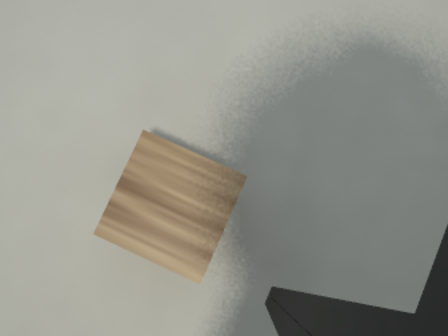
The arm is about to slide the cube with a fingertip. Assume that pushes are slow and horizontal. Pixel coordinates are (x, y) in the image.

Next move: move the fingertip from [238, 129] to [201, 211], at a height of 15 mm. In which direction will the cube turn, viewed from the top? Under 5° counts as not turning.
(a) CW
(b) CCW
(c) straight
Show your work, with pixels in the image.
In the image, it goes mostly down.
The center of mass is at [172, 207].
The push's line passes right of the center of mass.
Pushing down, right of the center of mass, turns it clockwise.
Answer: a
